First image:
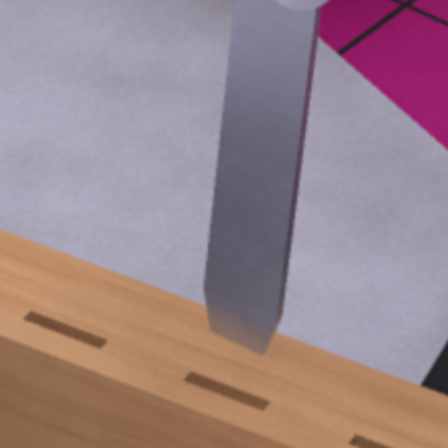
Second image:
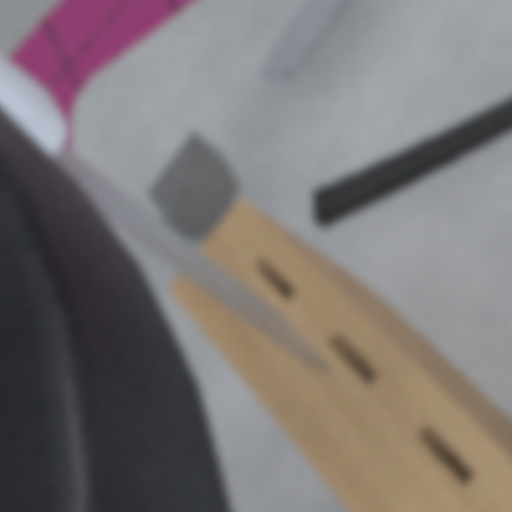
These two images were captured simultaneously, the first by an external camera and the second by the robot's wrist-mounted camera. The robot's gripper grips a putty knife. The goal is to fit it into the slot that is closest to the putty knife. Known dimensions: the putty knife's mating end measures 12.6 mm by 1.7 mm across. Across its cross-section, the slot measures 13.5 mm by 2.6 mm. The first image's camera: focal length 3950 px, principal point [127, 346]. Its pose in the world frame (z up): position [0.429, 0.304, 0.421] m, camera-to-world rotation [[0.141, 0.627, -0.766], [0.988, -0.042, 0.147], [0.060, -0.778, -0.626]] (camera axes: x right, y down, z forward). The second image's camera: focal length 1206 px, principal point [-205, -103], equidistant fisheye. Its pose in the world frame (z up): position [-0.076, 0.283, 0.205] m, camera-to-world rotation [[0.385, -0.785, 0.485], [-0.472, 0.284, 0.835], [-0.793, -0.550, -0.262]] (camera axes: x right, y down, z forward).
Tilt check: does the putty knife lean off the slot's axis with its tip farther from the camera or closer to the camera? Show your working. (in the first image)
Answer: If it were straight, the putty knife would be seen about 51° from end-on
It's seen about 48° from end-on
Its tail end leans 51 - 48 = 3° closer to the camera, so its tip points farther from the camera
Answer: farther
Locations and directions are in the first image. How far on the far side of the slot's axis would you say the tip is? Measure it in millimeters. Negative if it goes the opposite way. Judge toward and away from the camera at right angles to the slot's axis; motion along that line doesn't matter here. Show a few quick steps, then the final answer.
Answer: The first image: tip at [237, 341], slot at [226, 391]
The second image: tip at [317, 356], slot at [352, 358]
Let g be the gap along the axis, d the offset away from the first image's camera, and s the offset to the right in the first image
s ≈ 0.9 mm
In the first image it looks 7.4 mm out along the axis: 0.77 g + 0.63 d = 7.4
In the second image it looks 2.7 mm across the axis (down is positive): 0.97 d + 0.23 s = 2.7
Solving: g = 7.5 mm, d = 2.6 mm
Answer: 2.6
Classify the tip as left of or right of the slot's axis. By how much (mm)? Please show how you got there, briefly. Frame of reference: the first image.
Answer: Tip at [237, 341], slot at [226, 391]
Gap along the axis ≈ 7.5 mm
Pushed straight in, it lands at [234, 380]
Its miss has a component of 6.2 px right
Scale that way ≈ 6.69 px/mm
Offset = 6.2 / 6.69 = 0.9 mm
Answer: right, 0.9 mm
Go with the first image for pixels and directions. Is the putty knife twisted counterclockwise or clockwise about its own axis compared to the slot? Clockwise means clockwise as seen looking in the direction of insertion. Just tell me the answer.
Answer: clockwise
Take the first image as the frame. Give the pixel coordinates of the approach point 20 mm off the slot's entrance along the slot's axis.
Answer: [237, 285]
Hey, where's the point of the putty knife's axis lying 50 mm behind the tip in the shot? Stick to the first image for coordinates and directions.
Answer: [269, 80]
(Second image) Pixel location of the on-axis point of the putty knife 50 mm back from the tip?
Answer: [119, 207]
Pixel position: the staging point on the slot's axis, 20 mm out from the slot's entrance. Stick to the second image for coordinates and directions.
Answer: [283, 315]
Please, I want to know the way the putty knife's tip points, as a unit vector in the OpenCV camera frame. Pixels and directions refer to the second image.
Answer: [0.76, 0.60, 0.23]
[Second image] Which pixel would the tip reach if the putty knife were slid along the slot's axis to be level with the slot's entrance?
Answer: [342, 371]
